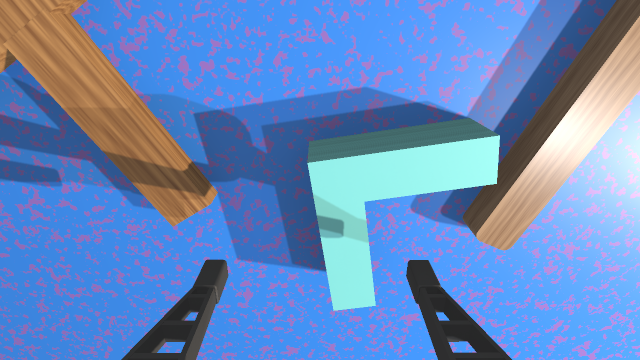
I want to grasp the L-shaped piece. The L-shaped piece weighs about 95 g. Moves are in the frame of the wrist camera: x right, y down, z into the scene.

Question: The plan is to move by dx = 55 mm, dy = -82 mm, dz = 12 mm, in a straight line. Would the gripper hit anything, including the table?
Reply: Yes.

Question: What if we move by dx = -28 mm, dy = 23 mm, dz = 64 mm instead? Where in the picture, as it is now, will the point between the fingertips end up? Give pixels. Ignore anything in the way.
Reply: (273, 278)

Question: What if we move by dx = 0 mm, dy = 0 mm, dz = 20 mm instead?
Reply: (317, 257)

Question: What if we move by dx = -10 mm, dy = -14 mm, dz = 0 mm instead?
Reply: (294, 235)

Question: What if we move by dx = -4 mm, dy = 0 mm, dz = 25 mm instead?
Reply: (310, 255)

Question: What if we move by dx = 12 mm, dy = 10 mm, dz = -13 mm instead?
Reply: (348, 302)

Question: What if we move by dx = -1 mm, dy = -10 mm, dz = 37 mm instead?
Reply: (316, 233)

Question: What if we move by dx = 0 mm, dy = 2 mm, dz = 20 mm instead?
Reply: (317, 262)
